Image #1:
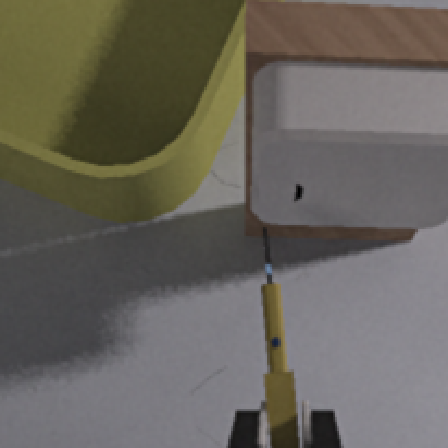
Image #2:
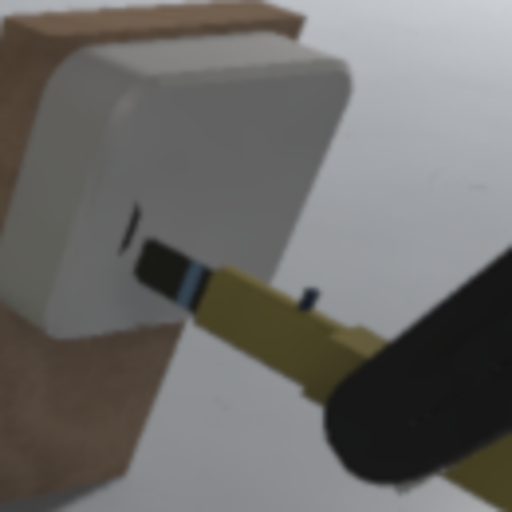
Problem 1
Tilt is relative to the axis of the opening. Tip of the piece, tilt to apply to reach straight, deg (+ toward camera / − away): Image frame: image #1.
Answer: -3°

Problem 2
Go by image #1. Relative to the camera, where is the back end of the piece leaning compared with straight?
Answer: Away from the camera

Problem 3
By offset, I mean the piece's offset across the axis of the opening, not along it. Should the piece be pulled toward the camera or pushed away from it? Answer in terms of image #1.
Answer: pushed

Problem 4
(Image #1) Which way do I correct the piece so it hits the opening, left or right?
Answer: right

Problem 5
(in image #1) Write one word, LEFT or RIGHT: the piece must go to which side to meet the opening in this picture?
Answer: RIGHT

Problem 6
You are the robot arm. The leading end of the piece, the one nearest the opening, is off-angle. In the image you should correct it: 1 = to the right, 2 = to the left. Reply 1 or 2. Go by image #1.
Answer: 1

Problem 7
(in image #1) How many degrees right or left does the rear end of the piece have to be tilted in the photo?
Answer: 6° left.
